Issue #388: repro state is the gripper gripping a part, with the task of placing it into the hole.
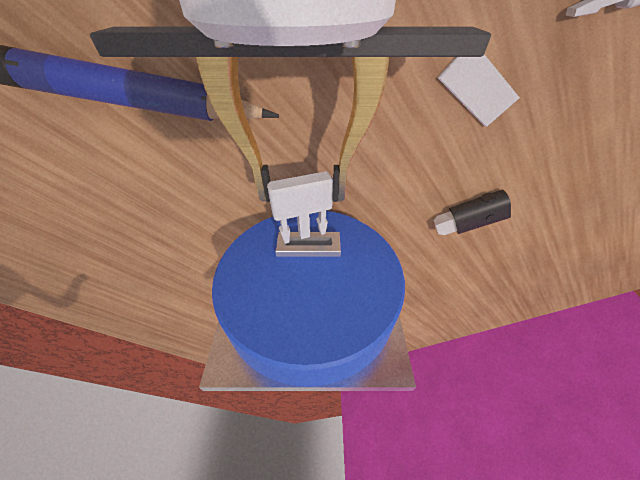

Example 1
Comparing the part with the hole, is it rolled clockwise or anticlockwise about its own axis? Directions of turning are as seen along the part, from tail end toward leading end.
anticlockwise
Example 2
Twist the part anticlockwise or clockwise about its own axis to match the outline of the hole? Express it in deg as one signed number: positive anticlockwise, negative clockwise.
-18.1
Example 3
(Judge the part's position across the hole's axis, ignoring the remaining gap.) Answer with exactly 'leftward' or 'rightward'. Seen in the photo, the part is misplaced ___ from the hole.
leftward
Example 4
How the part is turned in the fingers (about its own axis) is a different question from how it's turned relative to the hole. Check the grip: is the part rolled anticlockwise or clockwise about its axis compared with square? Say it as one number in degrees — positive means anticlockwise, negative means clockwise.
18.1
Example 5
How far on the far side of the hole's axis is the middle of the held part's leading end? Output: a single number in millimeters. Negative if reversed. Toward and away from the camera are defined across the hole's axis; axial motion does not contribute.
-1.8
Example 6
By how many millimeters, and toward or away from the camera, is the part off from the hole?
1.8 mm toward the camera.
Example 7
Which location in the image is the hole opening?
(308, 241)
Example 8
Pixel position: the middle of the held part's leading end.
(304, 235)
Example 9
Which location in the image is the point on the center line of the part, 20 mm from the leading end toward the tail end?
(302, 208)
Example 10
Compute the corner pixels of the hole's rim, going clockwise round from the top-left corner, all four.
(285, 236), (332, 236), (332, 245), (284, 245)
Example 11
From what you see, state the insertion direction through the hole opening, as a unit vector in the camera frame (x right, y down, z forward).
[0.00, 0.69, 0.72]
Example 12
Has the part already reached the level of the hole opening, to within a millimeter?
no
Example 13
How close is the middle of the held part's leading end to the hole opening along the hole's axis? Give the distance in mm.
6.9 mm
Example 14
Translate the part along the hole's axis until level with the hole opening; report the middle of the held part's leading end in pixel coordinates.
(304, 243)
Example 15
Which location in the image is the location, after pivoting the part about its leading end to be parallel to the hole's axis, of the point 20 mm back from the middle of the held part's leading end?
(302, 207)
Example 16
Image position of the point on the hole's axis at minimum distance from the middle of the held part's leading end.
(308, 232)
